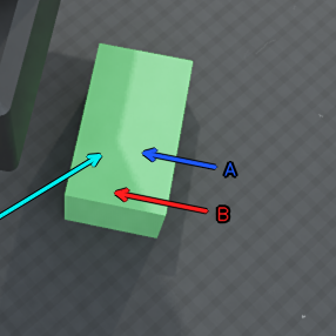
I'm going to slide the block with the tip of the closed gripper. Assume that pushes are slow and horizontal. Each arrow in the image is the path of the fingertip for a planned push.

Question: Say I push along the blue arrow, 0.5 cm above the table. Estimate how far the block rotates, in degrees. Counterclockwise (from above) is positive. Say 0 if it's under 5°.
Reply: 0
